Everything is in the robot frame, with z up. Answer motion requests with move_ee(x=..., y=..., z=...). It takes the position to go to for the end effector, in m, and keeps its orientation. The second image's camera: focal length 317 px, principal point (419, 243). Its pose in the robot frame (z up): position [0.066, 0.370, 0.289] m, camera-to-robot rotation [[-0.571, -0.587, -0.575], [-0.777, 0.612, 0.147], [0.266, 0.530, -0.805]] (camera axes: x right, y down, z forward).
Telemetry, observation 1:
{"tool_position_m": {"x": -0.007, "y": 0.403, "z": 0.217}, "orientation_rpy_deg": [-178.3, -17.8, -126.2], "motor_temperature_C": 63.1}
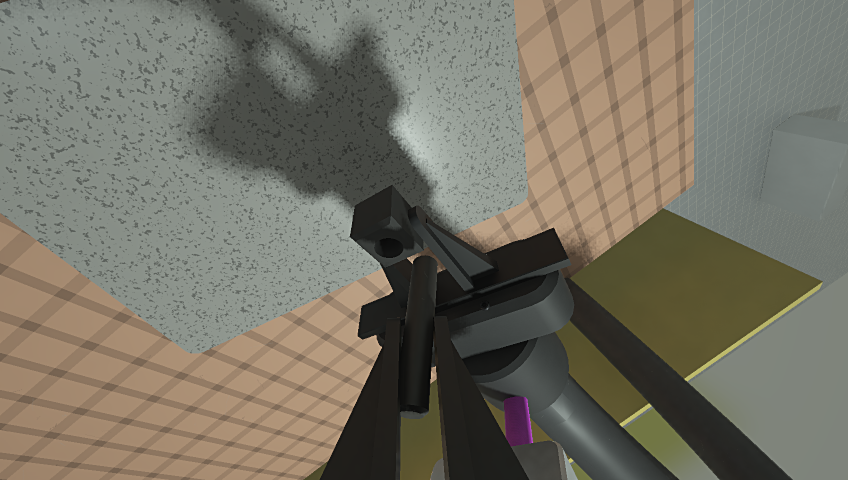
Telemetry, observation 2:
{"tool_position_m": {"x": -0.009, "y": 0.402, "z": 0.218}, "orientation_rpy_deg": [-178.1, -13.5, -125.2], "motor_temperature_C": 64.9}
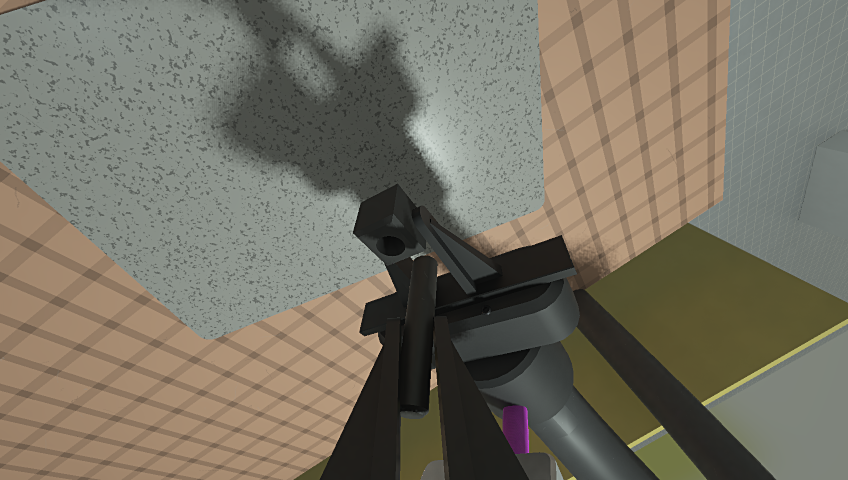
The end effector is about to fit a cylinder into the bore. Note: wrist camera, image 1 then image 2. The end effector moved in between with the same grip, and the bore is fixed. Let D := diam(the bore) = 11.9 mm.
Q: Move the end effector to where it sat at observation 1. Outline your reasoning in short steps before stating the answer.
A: Now at {"x": -0.009, "y": 0.402, "z": 0.218}
Move by {"x": 0.002, "y": 0.001, "z": -0.001}
x: -0.009 + 0.002 = -0.007
y: 0.402 + 0.001 = 0.403
z: 0.218 - 0.001 = 0.217
Final answer: move_ee(x=-0.007, y=0.403, z=0.217)
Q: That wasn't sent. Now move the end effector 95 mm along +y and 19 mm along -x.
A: move_ee(x=-0.028, y=0.497, z=0.218)
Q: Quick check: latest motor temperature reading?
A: 64.9 C
